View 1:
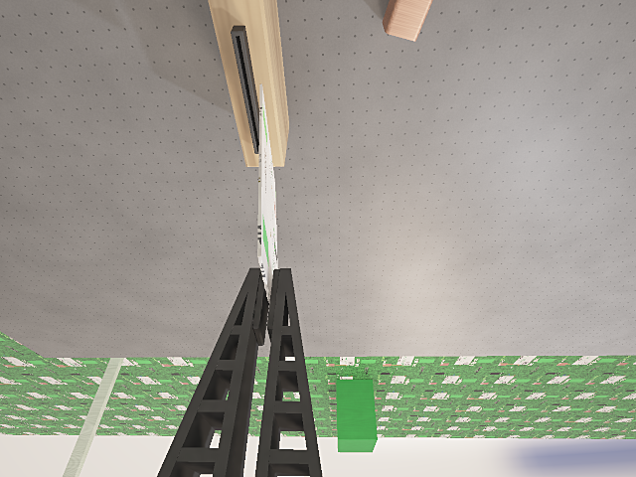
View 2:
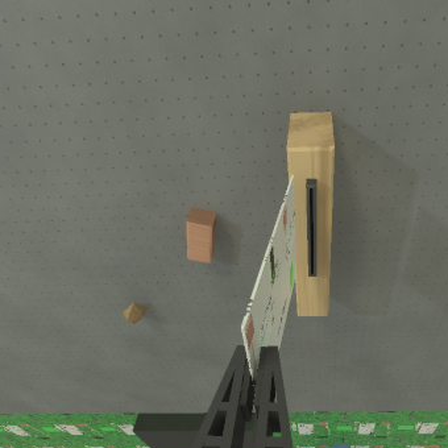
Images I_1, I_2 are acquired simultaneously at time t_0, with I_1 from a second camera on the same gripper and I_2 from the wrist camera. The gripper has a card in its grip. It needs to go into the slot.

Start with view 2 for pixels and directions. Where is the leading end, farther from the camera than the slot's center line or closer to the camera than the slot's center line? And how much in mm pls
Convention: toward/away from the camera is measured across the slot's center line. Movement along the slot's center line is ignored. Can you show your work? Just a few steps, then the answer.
View 2: leading end at [294, 229], slot at [311, 236]
View 1: leading end at [268, 140], slot at [249, 101]
Let g be the gap along the axis, d the offset away from view 2's camera, and s the offset to the right in view 2
s ≈ -9.0 mm
In view 2 it looks -3.4 mm out along the axis: 0.59 g + 0.81 d + 0.03 s = -3.4
In view 1 it looks 13.1 mm out along the axis: 0.5 g - 0.81 d + 0.31 s = 13.1
Solving: g = 11.7 mm, d = -12.4 mm
Final answer: 12.4 mm closer
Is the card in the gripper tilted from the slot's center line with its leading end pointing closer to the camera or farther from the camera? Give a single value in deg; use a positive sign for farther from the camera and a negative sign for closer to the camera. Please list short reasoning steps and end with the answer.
If it were straight, the card would be seen about 35° from end-on
It's seen about 34° from end-on
Its back end leans 35 - 34 = 1° closer to the camera, so its leading end points farther from the camera
Final answer: 1
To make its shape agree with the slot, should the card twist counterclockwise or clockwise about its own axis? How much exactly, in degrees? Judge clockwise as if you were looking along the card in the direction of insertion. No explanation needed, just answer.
1 degree counterclockwise
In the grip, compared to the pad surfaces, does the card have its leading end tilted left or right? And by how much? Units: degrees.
6 degrees right
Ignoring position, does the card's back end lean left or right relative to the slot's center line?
left
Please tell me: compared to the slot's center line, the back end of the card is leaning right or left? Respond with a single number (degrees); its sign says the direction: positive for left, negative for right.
6
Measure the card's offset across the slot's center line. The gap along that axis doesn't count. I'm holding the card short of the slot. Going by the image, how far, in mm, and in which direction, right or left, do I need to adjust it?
9.0 mm, right
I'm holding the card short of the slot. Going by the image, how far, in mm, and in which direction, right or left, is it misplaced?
9.0 mm, left
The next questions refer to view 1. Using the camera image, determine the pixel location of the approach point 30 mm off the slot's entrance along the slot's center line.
[238, 139]
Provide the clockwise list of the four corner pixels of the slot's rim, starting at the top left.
[235, 38], [239, 38], [260, 150], [257, 150]
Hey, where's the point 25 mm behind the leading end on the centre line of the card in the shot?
[269, 176]
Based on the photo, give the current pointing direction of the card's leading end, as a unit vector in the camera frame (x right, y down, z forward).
[-0.10, -0.78, 0.62]
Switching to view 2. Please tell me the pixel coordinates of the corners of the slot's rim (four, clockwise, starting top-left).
[309, 190], [312, 190], [313, 274], [311, 274]
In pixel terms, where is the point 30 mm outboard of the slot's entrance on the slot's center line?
[311, 275]
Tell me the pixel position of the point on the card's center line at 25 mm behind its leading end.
[285, 262]
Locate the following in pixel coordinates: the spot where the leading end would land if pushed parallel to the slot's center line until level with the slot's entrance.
[295, 215]
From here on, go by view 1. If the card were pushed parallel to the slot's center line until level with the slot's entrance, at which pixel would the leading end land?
[271, 126]
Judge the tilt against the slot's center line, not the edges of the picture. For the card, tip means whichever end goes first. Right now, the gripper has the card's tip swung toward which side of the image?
Left
